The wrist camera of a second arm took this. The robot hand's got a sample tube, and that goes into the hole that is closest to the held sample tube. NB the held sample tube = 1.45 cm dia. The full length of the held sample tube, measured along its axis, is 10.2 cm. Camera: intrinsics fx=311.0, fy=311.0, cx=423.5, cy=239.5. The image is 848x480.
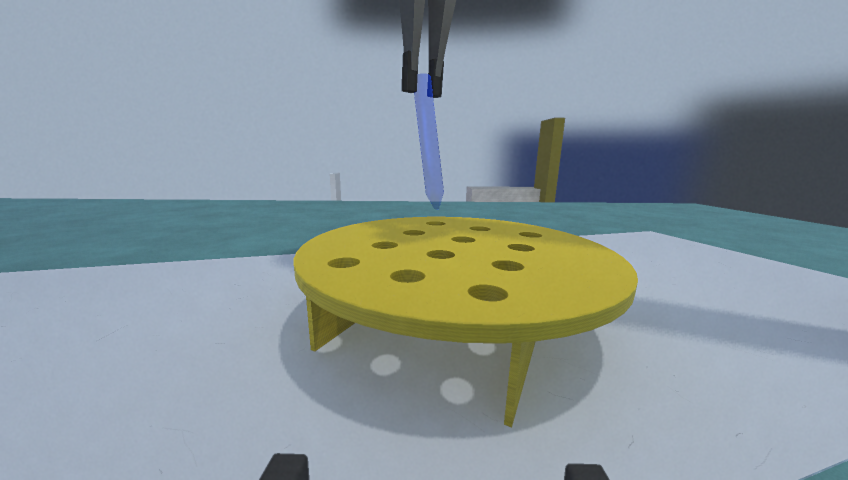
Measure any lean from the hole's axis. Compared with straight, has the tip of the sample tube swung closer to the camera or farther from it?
closer
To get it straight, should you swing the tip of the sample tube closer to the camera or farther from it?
farther
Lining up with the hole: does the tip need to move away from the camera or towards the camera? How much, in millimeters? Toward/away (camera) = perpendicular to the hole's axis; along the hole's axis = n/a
Unclear from this view: somewhere between 11 mm towards and 5 mm away. I'd look again from closer, or from another side.
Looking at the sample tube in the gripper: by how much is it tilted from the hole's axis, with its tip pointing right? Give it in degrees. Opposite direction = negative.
8
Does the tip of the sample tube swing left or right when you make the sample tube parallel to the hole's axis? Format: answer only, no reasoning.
left
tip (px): [436, 209]
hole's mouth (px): [435, 223]
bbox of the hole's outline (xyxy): [425, 221, 445, 225]
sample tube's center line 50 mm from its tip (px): [429, 145]
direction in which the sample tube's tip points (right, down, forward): [0.12, 0.99, 0.06]
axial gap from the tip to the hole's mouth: 10 mm
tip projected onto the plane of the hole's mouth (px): [436, 222]
